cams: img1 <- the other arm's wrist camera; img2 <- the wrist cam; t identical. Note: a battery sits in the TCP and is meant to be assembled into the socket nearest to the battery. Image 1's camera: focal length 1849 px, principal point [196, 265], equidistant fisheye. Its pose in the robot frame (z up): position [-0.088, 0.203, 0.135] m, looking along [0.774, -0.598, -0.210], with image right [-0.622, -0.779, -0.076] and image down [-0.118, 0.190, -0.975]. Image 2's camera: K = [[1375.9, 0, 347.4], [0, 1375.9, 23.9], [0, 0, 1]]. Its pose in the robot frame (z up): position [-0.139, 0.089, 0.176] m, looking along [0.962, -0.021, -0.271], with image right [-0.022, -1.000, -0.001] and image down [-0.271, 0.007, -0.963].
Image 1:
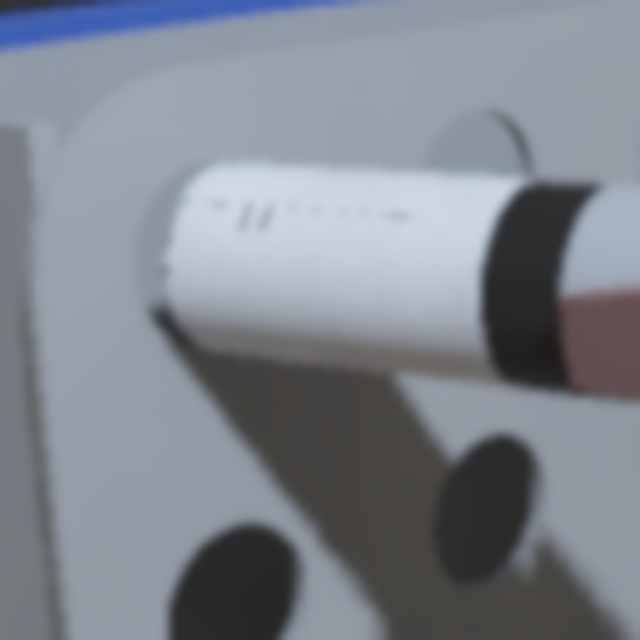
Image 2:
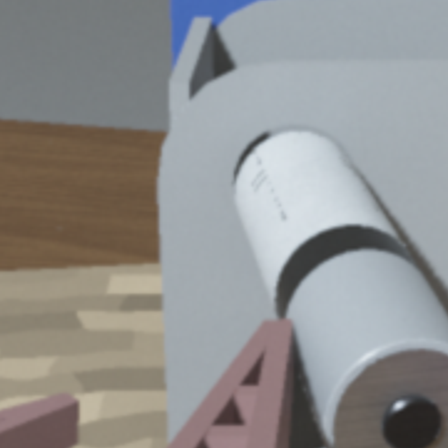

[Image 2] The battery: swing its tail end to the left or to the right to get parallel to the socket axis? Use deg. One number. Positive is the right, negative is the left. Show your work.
Tip at [295, 188]
50 mm back along its center line: [375, 351]
If it were straight, that would be at [280, 358]
The difference has a component of 94.7 px to the right
At about 8.78 px/mm, that's 94.7 / 8.78 = 10.8 mm
Its tail end leans asin(10.8 / 50) = 12° that way, so its tip points to the left
=> -12

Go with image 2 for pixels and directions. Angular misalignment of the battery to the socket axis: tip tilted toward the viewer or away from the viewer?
away
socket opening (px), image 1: [211, 254]
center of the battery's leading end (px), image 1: [223, 257]
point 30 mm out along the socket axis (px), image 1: [424, 295]
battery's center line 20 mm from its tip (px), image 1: [393, 272]
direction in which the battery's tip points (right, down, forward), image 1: [-0.76, -0.07, 0.64]
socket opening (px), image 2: [296, 183]
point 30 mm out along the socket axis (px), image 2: [287, 272]
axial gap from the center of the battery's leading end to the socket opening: 1.9 mm
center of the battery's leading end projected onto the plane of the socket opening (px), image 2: [296, 183]
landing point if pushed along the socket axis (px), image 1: [211, 254]

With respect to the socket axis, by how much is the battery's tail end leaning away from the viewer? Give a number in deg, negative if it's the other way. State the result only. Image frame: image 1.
12
